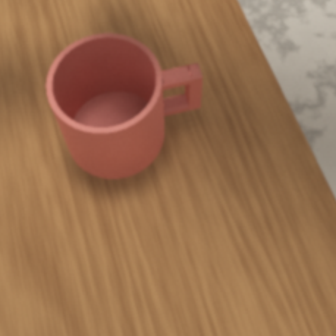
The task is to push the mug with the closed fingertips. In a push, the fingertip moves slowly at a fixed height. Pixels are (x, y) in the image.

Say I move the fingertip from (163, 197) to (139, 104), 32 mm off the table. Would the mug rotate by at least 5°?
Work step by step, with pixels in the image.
In the image, it goes mostly up.
The center of mass is at (119, 110).
The push's line passes right of the center of mass.
Pushing up, right of the center of mass, turns it counterclockwise.
Answer: Yes.
